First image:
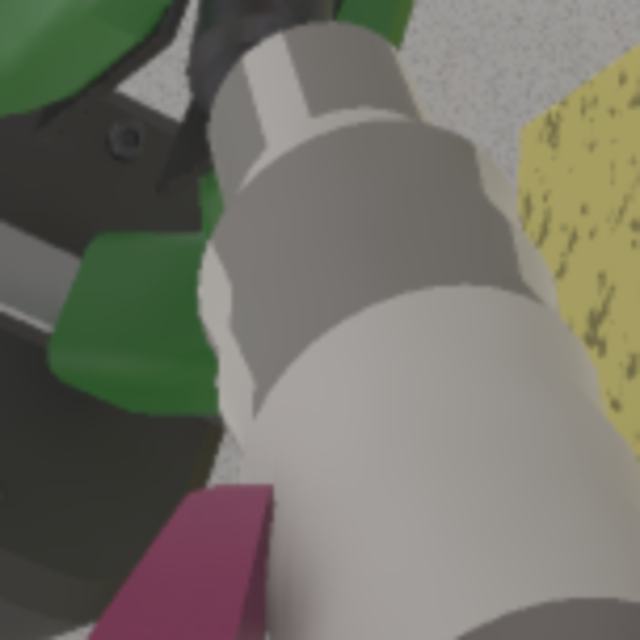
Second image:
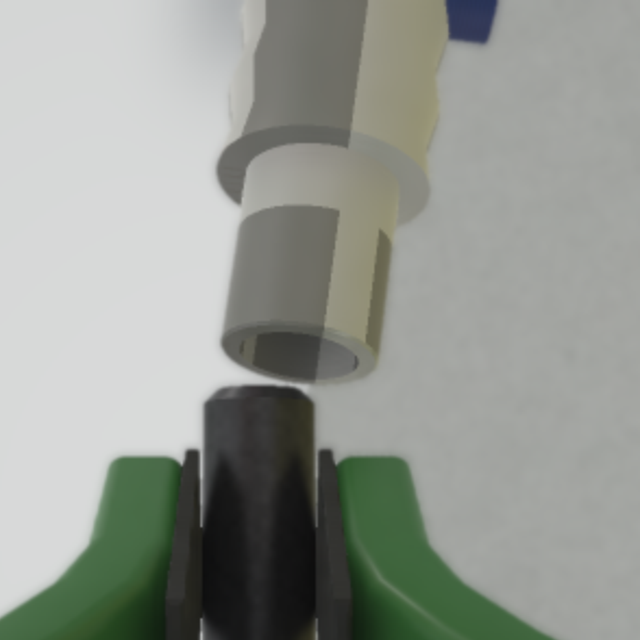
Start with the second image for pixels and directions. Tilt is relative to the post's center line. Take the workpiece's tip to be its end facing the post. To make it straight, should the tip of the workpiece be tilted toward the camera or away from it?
The tip should be tilted 13.6° away from the camera.
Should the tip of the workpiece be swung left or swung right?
It should be swung right.
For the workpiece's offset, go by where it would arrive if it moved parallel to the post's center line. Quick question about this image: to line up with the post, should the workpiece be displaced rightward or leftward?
It should be displaced leftward.
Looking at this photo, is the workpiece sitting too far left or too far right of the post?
It's sitting too far right.
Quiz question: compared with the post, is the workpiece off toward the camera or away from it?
Away from it
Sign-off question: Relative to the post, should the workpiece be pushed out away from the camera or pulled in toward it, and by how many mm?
In toward the camera, 3 mm
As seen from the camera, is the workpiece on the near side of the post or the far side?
far
